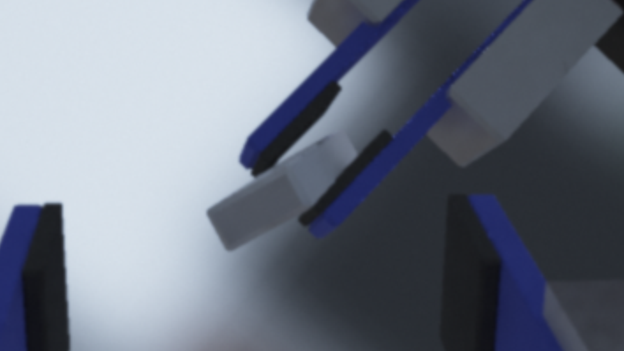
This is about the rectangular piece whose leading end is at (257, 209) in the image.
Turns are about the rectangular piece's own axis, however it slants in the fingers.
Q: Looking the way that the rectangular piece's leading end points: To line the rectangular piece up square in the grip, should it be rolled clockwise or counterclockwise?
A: clockwise
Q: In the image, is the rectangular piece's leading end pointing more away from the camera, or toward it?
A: toward
